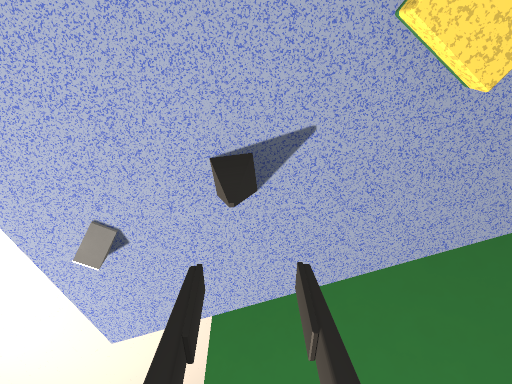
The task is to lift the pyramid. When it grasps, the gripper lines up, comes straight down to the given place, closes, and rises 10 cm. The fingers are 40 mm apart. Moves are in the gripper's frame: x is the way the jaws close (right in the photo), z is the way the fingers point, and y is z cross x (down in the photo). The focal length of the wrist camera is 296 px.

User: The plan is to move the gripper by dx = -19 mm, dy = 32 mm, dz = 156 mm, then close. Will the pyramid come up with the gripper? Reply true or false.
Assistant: true
